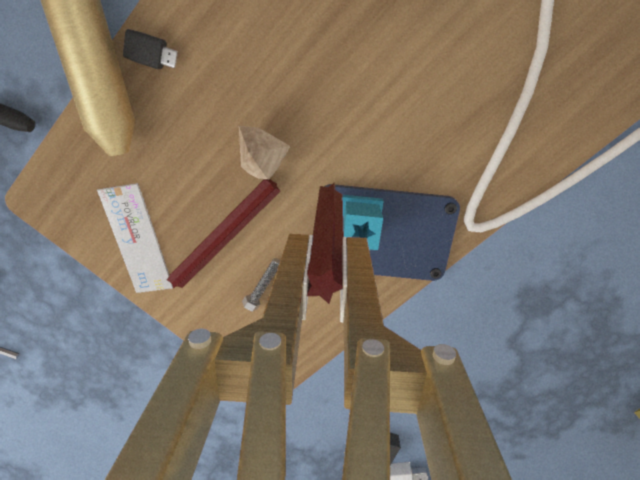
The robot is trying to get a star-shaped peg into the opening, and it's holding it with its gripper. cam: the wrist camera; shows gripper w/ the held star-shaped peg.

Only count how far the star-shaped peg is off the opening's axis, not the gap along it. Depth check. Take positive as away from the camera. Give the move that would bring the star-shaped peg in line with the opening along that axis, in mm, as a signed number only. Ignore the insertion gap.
+22.1
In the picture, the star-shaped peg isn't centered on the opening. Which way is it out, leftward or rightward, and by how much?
Leftward, 14.7 mm
